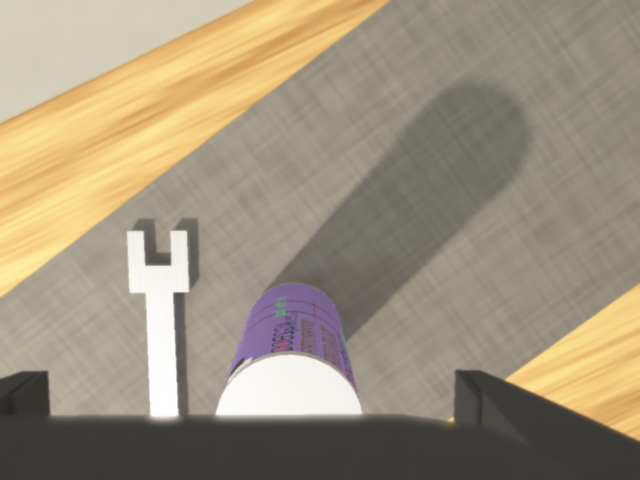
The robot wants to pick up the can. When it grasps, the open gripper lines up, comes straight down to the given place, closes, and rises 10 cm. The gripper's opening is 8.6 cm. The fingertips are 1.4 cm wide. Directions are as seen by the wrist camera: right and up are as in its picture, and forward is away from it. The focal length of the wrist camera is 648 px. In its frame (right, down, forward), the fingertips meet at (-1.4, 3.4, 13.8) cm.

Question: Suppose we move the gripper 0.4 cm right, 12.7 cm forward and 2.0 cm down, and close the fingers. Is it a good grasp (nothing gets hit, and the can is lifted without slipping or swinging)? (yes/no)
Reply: yes
